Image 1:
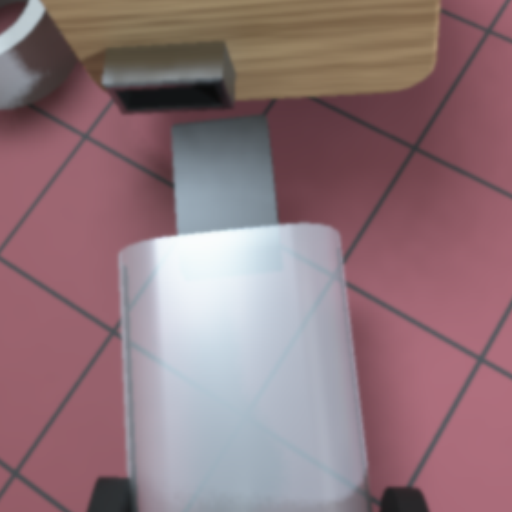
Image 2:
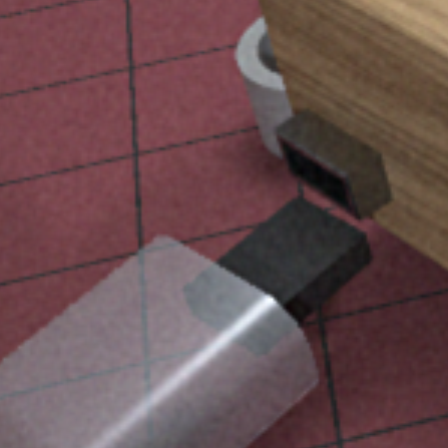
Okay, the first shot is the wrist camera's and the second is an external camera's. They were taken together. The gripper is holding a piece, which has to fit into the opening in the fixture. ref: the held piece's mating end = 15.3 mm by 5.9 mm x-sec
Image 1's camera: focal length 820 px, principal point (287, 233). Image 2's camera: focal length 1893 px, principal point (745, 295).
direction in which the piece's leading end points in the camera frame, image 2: [0.59, -0.61, 0.52]
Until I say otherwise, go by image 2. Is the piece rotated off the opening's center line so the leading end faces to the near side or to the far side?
far side
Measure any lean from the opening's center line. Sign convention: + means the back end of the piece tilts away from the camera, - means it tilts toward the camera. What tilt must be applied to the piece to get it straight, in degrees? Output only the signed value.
+3.2
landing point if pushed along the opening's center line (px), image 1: (221, 110)
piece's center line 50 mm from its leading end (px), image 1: (246, 442)
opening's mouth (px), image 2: (315, 175)
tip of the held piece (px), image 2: (336, 226)
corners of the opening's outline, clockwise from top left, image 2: (281, 141), (341, 180), (350, 210), (290, 171)
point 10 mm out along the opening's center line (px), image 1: (165, 155)
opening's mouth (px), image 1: (169, 98)
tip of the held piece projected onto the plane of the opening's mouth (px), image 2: (351, 216)
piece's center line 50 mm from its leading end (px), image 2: (89, 434)
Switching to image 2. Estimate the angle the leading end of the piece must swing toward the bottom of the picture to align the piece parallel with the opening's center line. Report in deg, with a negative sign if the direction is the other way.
6.0
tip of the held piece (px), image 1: (221, 126)
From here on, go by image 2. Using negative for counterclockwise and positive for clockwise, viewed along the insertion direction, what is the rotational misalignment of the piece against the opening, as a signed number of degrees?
+4.5°
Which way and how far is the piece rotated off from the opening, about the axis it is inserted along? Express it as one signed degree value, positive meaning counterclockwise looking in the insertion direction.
-4.5°
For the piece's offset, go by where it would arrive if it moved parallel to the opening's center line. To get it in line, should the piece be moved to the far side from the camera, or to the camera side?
To the far side from the camera, 2.7 mm.
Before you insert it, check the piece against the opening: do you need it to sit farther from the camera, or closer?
Farther
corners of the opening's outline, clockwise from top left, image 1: (116, 91), (213, 86), (221, 105), (128, 110)
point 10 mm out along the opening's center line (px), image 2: (264, 208)
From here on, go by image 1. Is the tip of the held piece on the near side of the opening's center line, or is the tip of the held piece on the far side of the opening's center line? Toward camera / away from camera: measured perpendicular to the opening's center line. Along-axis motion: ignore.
far side
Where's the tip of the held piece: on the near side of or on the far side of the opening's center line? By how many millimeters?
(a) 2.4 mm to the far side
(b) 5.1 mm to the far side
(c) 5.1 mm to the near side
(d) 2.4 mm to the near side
a
